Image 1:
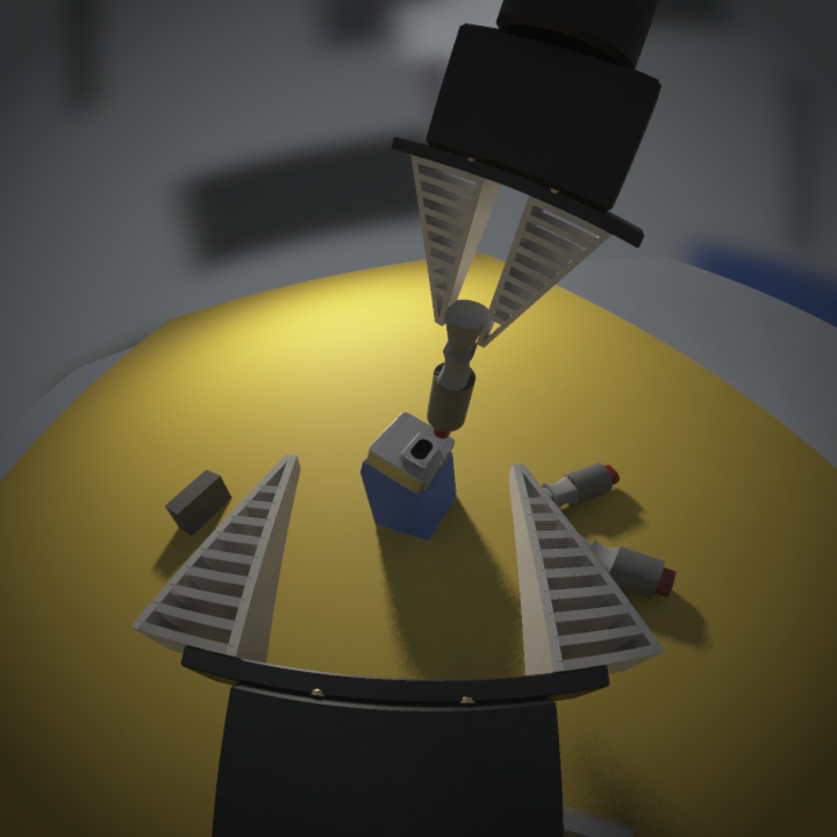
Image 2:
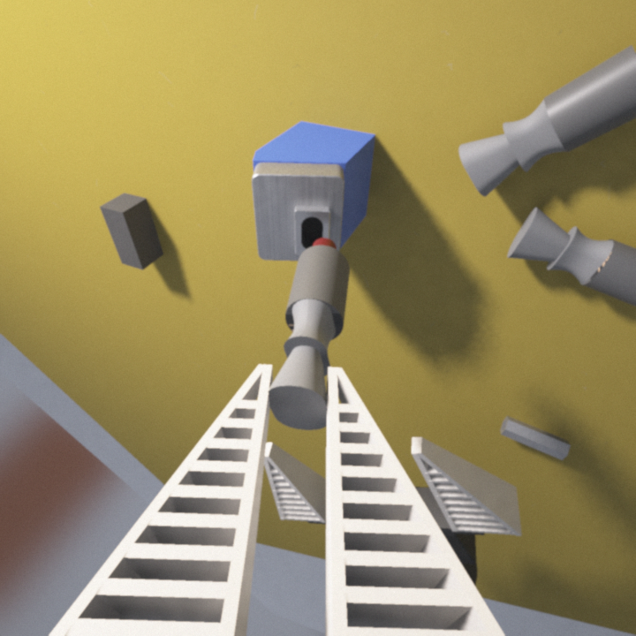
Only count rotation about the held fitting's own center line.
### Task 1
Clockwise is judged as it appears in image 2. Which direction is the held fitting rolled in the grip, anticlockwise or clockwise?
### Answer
anticlockwise
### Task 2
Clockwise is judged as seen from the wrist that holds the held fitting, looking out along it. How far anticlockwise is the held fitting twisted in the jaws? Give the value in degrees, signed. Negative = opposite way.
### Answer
12
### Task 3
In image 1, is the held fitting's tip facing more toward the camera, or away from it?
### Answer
away
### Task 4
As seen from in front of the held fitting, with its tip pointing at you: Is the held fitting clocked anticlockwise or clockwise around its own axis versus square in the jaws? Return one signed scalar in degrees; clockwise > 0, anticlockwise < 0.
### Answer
12
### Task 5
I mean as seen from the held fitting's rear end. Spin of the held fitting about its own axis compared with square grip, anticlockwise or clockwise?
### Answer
anticlockwise
